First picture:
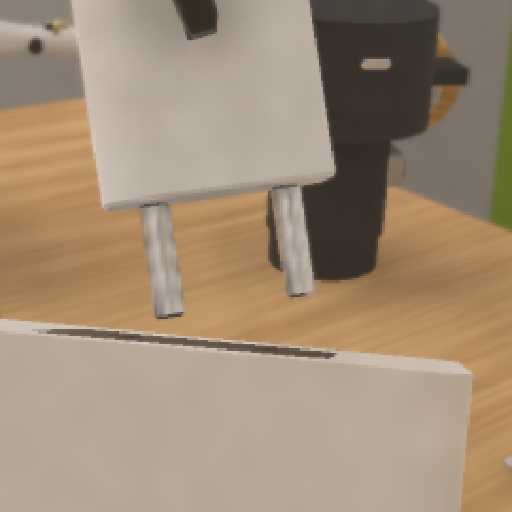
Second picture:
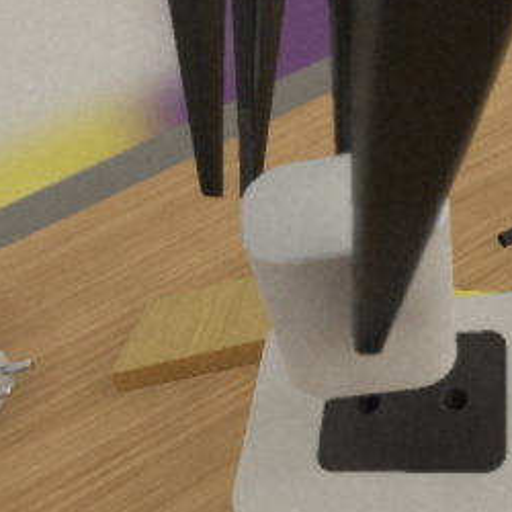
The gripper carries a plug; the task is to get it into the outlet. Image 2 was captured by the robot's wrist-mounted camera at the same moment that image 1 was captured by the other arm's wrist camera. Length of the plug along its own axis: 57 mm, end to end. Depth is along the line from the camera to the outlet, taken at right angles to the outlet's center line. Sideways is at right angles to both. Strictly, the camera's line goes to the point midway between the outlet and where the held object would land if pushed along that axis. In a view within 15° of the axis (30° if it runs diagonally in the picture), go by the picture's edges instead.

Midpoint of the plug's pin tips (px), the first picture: (236, 306)
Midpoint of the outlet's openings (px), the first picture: (195, 342)
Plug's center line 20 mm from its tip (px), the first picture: (216, 169)
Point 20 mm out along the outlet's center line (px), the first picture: (209, 204)
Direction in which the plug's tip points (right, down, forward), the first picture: [0.15, 0.99, -0.01]
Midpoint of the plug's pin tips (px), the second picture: (376, 388)
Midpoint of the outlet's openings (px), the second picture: (409, 400)
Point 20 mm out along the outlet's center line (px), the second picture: (377, 352)
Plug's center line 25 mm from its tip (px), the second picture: (362, 318)
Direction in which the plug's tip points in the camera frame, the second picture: [0.23, 0.67, 0.70]
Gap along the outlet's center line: 5.7 mm
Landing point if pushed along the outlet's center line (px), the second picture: (385, 401)
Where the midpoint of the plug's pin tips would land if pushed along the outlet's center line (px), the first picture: (232, 346)
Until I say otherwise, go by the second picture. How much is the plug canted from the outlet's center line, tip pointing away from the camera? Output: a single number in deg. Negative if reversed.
+5.7
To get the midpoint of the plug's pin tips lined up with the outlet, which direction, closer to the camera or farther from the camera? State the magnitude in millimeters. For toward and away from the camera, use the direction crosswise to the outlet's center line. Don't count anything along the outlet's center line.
3.2 mm closer
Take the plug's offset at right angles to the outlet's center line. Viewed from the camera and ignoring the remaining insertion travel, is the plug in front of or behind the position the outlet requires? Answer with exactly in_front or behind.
behind
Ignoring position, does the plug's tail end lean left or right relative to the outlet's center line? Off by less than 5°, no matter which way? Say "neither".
Right
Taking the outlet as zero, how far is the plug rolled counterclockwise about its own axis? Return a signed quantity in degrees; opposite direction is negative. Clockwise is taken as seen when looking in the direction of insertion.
+13.0
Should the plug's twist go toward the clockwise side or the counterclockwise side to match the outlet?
clockwise
